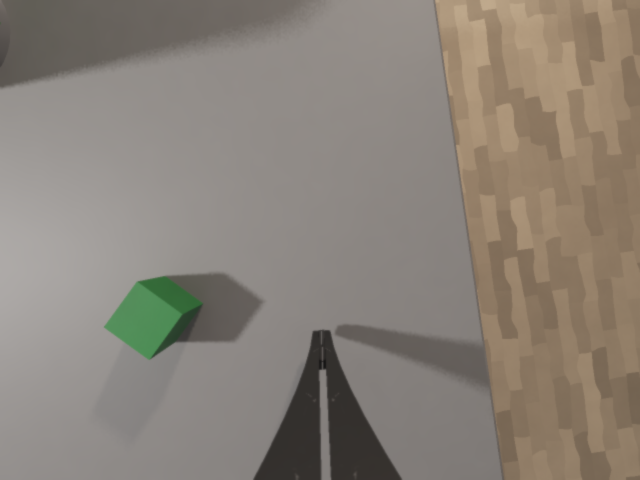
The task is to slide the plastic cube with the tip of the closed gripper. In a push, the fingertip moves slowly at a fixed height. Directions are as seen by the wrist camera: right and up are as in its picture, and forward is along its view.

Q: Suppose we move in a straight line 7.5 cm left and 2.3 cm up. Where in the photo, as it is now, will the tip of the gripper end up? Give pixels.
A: (164, 286)

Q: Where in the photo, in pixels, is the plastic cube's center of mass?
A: (157, 314)

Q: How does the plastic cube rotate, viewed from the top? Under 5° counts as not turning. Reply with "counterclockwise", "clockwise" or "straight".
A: counterclockwise

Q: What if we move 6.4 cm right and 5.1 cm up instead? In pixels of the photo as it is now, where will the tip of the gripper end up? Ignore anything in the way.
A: (457, 225)

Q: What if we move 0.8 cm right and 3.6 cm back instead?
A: (344, 365)
